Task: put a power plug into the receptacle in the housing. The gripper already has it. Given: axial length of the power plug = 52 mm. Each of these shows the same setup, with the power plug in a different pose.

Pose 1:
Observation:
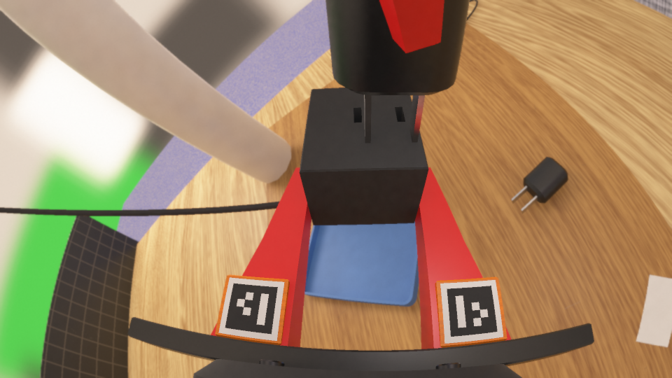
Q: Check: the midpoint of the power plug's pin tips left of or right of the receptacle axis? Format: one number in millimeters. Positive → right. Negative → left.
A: +3.6
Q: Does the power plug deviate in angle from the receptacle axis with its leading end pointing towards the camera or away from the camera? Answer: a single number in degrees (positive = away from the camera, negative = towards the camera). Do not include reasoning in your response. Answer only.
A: 0
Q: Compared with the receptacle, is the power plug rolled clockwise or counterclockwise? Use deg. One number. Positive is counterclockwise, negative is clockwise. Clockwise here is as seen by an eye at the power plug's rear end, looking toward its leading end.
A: -1
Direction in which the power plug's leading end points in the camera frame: [0.07, 0.60, 0.80]

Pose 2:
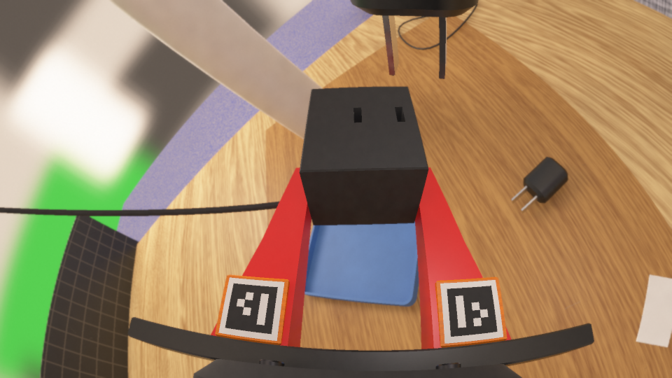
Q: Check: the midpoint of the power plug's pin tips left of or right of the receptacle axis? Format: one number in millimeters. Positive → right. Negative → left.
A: +10.1
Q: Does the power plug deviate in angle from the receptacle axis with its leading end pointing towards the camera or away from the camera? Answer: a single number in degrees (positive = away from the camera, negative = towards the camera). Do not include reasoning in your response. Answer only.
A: +2
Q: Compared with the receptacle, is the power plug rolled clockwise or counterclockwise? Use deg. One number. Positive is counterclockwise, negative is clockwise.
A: -17
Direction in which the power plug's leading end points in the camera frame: [0.20, 0.58, 0.79]

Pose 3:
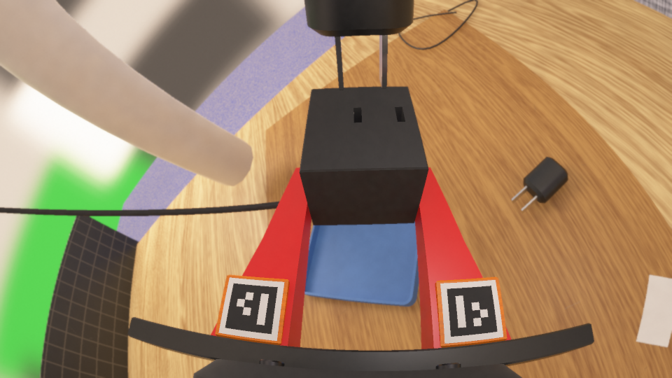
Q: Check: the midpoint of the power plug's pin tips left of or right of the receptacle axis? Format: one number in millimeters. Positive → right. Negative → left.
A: -5.1
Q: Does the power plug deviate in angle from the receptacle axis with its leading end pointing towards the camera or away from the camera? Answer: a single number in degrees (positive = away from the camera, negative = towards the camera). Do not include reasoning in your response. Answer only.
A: -5
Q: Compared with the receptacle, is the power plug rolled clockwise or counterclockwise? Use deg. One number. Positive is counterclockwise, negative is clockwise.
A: +2
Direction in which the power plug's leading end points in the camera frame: [0.07, 0.67, 0.74]

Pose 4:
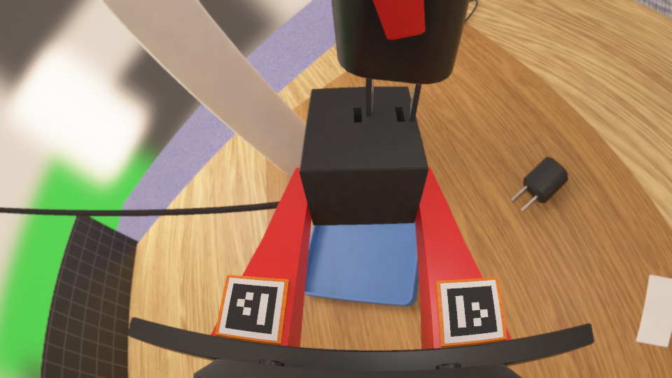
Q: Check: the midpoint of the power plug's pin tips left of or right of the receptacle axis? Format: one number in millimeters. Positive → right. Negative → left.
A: +3.6
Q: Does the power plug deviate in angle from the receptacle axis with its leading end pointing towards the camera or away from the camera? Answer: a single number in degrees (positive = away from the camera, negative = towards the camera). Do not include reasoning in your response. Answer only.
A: +10
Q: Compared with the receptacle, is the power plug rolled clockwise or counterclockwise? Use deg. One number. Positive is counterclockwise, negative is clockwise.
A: -10
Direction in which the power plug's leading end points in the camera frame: [0.08, 0.45, 0.89]

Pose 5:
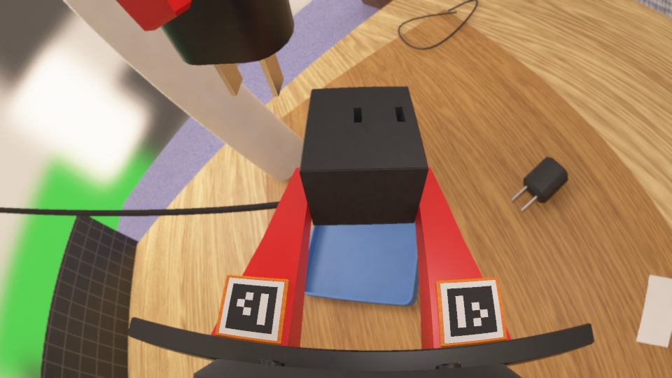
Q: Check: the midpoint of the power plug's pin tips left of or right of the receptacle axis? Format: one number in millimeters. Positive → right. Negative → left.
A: -33.7
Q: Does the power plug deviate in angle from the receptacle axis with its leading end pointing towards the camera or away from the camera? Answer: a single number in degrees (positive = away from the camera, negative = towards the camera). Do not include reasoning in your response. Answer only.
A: +18
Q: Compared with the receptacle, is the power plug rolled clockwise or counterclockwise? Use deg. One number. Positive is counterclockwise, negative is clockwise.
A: -8
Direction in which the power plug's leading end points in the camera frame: [0.07, 0.32, 0.94]

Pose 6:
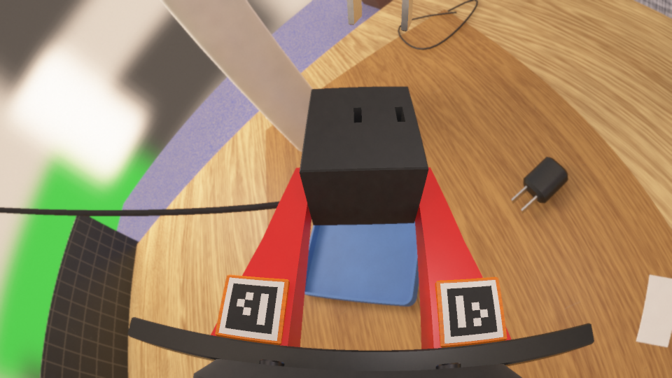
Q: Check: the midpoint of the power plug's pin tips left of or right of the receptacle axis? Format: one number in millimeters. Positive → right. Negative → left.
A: 0.0
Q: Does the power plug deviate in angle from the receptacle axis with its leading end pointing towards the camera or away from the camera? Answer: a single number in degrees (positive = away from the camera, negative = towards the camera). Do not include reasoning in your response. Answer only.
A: 0
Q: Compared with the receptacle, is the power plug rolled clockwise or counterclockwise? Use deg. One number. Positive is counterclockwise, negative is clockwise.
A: -20
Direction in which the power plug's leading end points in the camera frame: [0.07, 0.60, 0.80]

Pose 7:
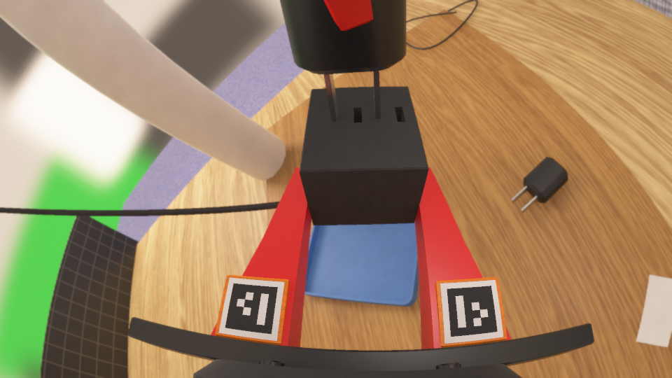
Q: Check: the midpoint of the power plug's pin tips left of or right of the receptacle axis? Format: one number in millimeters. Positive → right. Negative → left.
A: -6.7
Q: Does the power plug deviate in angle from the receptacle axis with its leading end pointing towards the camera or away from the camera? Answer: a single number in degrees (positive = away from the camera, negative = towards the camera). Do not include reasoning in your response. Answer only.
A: 0
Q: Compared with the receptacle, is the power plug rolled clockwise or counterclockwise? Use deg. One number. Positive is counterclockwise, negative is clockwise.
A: -2
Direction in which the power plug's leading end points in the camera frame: [0.12, 0.60, 0.79]

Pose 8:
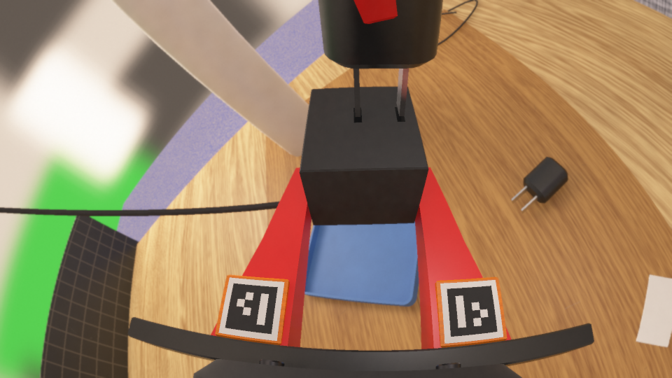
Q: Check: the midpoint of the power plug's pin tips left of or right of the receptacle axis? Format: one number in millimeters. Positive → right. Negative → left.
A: 0.0
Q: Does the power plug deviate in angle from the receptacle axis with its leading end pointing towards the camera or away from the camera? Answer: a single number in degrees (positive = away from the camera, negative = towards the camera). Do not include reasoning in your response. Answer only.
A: 0
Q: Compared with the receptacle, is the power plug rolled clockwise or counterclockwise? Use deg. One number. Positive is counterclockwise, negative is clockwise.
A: 0
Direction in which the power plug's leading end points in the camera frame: [0.07, 0.60, 0.80]
